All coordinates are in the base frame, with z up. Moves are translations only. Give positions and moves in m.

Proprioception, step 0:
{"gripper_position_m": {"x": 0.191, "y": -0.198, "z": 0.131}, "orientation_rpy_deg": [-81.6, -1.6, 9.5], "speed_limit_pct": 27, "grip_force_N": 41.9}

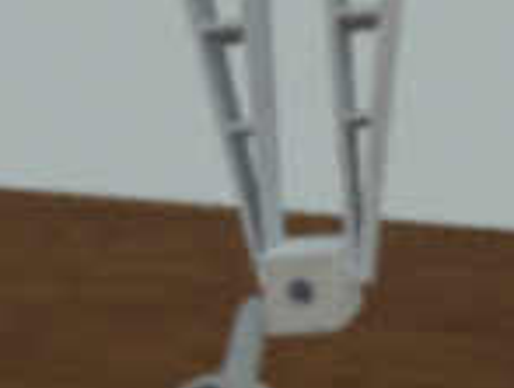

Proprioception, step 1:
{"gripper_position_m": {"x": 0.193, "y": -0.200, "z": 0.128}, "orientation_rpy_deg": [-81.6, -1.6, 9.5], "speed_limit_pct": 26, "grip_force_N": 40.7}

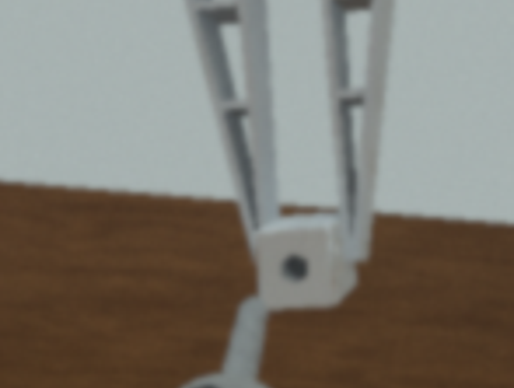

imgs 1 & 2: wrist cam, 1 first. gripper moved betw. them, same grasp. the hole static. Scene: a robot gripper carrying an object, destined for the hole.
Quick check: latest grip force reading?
40.7 N
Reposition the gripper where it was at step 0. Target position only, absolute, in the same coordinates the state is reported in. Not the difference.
{"x": 0.191, "y": -0.198, "z": 0.131}
